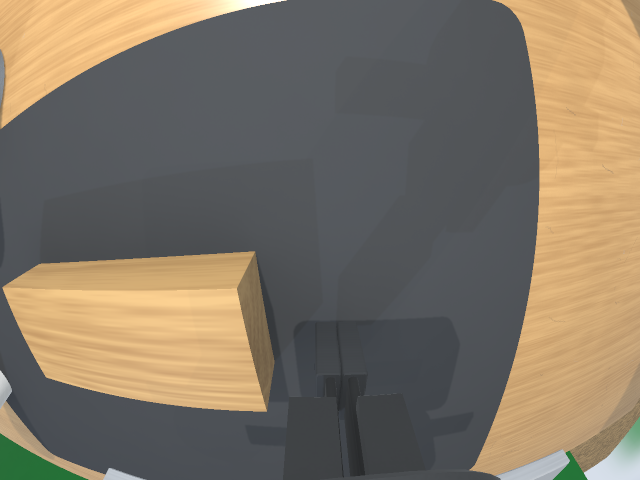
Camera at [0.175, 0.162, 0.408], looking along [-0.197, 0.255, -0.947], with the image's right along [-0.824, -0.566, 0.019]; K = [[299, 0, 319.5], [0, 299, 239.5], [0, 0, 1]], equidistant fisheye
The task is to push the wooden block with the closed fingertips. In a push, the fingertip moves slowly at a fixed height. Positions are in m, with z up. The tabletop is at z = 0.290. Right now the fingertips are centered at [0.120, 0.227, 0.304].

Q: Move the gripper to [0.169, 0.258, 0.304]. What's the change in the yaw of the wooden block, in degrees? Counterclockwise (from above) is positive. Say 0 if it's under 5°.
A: 0

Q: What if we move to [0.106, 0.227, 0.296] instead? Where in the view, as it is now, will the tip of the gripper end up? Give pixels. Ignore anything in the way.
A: [357, 347]
